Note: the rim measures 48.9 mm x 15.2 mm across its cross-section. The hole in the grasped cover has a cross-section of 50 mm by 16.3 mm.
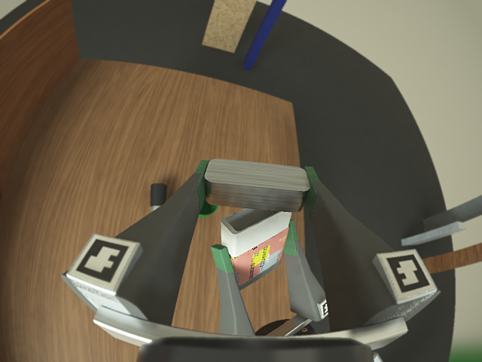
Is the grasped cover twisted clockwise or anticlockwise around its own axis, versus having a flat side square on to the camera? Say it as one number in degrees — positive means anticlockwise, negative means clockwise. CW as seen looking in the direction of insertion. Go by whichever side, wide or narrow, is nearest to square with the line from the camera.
6
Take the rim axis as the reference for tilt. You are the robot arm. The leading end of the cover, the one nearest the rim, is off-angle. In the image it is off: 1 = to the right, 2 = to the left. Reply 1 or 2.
2
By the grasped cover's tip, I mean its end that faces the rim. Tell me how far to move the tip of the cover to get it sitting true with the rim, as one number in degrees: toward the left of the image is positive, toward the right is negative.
-3°
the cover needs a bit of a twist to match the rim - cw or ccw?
ccw
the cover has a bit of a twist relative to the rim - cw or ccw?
cw
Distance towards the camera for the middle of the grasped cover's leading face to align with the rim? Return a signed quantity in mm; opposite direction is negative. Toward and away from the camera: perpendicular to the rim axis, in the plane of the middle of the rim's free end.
-2
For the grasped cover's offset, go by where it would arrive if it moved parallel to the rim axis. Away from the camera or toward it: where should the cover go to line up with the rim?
Away from it
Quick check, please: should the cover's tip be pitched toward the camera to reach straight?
Yes
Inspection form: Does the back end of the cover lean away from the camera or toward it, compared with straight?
The back end leans 7° toward the camera.
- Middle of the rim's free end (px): [259, 211]
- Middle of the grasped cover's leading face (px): [254, 196]
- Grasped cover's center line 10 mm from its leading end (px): [256, 182]
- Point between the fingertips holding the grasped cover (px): [256, 174]
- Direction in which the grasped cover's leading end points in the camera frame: [-0.08, 0.77, 0.63]
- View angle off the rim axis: 50 degrees
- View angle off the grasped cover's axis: 47 degrees
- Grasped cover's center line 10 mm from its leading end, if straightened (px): [256, 181]
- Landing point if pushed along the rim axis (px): [253, 212]
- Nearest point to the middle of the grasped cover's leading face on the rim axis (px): [261, 195]
